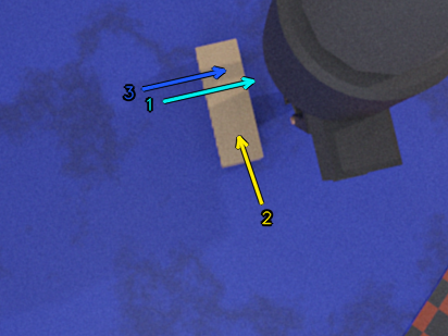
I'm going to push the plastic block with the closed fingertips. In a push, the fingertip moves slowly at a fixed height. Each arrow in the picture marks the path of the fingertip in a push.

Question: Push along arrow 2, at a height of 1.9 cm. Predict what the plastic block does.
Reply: It slides along with almost no turn.

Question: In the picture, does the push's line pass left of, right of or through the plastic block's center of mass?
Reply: Through it

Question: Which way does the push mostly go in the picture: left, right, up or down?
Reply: up
